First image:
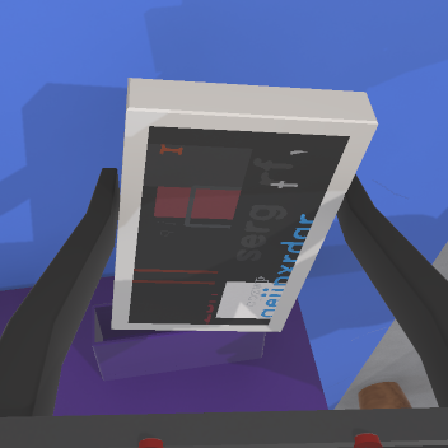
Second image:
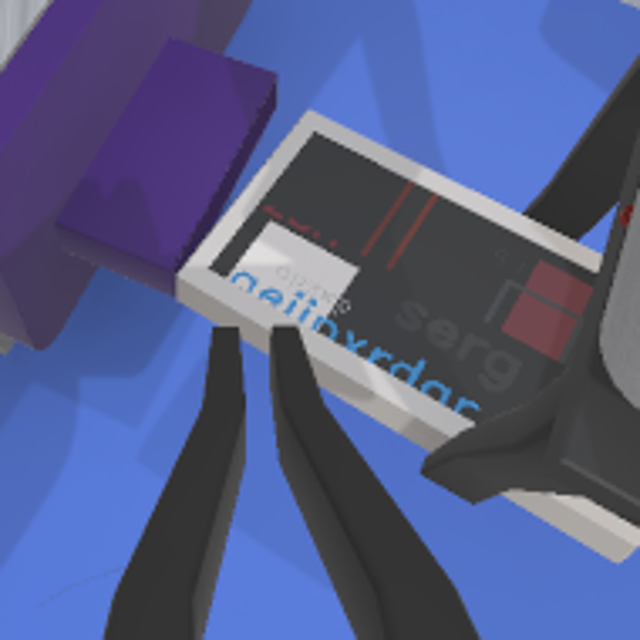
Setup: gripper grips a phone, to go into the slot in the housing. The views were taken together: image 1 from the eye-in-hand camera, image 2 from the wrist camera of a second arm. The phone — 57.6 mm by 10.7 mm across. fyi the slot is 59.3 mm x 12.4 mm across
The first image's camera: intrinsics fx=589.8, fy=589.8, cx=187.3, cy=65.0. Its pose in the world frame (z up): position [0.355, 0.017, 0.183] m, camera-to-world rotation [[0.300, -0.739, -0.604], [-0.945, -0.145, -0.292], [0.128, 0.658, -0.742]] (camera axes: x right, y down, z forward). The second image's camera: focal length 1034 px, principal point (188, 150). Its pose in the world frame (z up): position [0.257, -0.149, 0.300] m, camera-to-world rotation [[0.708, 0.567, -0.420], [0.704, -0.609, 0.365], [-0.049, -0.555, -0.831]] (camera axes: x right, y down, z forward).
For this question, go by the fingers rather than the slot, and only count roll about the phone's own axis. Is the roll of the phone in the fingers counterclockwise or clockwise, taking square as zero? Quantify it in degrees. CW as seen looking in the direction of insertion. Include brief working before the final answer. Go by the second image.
Across its tip, its midline runs from (176, 285) to (304, 123)
Square in the fingers, that would run from (176, 284) to (304, 125)
So it's rolled about 1° counterclockwise
Answer: counterclockwise, 1°

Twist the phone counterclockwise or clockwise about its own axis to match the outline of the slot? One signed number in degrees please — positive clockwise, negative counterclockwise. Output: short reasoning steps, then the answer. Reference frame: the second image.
Across its tip, its midline runs from (176, 285) to (304, 123)
Matched to the slot, that would run from (176, 291) to (305, 117)
So it's rolled about 5° clockwise
Answer: -5

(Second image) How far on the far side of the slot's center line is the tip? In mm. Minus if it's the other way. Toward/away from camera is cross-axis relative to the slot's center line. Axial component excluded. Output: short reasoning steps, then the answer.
The second image: tip at (244, 199), slot at (229, 181)
The first image: tip at (196, 315), slot at (178, 313)
Let g be the gap along the axis, d the offset away from the second image's camera, and s the offset downward in the second image
s ≈ 2.8 mm
In the second image it looks 4.8 mm out along the axis: 0.97 g + 0.23 d = 4.8
In the first image it looks -1.4 mm out along the axis: 0.43 g + 0.77 d + 0.47 s = -1.4
Solving: g = 6.7 mm, d = -7.3 mm
Answer: -7.3

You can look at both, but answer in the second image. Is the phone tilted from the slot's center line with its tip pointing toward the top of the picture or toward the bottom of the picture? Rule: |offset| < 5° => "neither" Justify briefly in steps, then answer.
Tip at (244, 199)
50 mm back along its center line: (436, 304)
If it were straight, that would be at (449, 278)
The difference has a component of 28.9 px toward the bottom of the picture
At about 4.51 px/mm, that's 28.9 / 4.51 = 6.4 mm
Its back end leans asin(6.4 / 50) = 7° that way, so its tip points toward the top of the picture
Answer: up

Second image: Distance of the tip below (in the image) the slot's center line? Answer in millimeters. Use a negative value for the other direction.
2.8

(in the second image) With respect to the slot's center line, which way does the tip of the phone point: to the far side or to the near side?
far side
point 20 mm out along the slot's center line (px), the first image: (176, 285)
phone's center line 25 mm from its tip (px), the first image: (206, 277)
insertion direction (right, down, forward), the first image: [0.03, 0.75, 0.67]
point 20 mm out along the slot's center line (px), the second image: (305, 210)
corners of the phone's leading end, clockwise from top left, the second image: (306, 111), (302, 135), (176, 296), (176, 274)
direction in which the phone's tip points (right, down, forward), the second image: [-0.83, -0.44, 0.34]
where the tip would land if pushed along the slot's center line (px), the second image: (218, 190)
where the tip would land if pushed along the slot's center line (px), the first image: (196, 324)

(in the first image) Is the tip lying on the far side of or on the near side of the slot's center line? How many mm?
near side, 4.6 mm

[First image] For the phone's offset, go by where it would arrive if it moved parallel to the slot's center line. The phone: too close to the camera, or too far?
Too close

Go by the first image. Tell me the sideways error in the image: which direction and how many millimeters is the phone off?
Right, 6.3 mm

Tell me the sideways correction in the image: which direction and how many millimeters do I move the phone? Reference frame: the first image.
Left, 6.3 mm

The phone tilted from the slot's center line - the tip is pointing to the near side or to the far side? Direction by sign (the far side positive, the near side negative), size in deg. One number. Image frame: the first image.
-1
